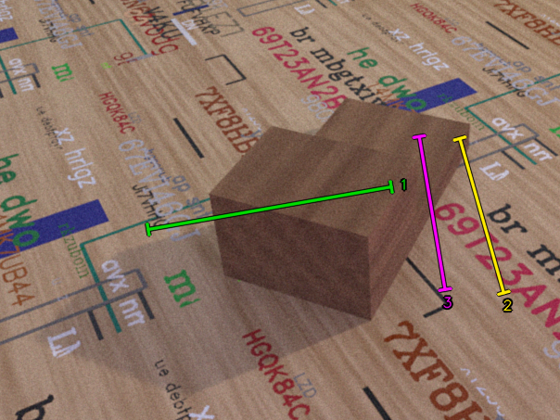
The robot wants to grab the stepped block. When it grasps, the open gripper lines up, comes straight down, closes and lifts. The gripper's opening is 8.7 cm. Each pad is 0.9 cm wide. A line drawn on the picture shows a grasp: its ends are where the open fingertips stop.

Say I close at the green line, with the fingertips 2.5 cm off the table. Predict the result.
A finger hits the stepped block on the way in.
